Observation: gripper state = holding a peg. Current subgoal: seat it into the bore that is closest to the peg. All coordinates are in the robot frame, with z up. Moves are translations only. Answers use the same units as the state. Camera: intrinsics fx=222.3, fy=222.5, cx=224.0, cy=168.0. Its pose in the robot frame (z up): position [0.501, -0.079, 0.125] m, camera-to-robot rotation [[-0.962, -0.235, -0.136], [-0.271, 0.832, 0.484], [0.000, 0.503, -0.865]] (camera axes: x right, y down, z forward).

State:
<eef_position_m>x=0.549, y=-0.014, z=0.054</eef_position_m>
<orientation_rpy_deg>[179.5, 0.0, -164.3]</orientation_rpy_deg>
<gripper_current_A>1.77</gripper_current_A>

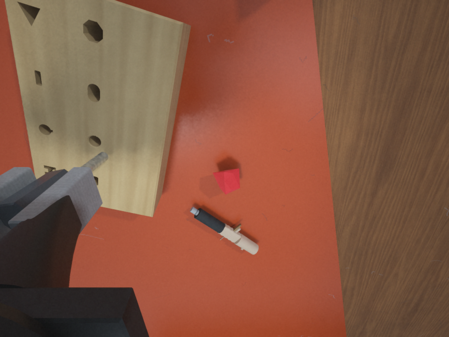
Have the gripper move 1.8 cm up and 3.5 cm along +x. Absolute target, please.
x=0.584, y=-0.014, z=0.072
